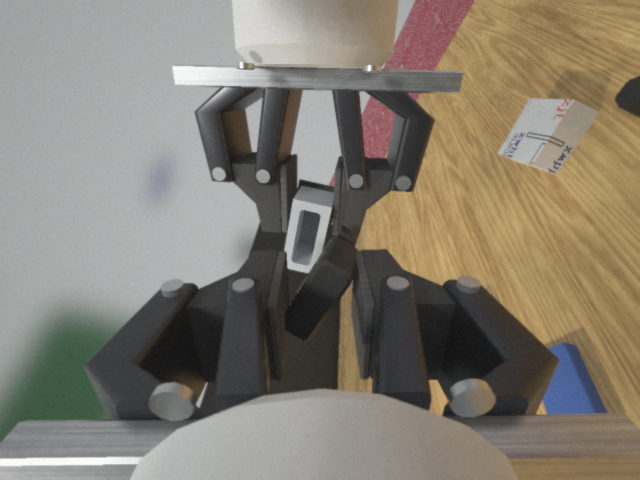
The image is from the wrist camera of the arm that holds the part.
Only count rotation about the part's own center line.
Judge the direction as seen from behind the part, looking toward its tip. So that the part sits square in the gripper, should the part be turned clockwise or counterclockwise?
Counterclockwise

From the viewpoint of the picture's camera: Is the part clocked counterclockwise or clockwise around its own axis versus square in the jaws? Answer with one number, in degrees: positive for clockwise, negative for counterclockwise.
30

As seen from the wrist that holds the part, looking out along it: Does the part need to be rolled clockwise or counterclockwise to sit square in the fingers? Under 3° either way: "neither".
Counterclockwise

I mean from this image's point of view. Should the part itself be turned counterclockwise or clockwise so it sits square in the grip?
Counterclockwise

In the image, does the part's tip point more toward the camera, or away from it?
Away
